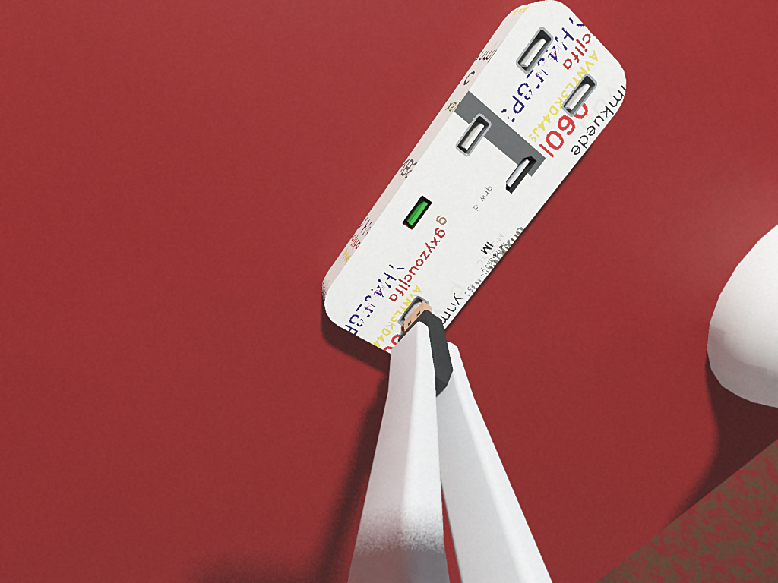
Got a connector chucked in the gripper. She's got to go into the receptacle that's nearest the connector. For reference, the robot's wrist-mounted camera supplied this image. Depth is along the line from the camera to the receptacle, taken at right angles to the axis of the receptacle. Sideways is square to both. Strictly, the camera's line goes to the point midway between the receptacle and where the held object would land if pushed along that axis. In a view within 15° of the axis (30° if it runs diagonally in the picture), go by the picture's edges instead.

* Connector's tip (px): (417, 314)
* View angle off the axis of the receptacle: 31 deg
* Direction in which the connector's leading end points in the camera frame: [-0.01, -0.44, 0.90]
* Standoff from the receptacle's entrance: 4 mm
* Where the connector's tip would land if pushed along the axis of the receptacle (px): (415, 310)
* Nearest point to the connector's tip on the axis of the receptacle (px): (415, 316)
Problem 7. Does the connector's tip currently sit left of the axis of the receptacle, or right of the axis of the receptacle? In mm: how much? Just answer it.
Right, 1 mm
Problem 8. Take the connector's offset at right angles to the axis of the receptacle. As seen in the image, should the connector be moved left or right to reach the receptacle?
Left
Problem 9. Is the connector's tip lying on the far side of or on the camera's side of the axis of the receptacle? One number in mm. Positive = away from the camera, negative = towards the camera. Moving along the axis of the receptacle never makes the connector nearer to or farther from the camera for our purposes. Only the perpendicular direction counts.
-1
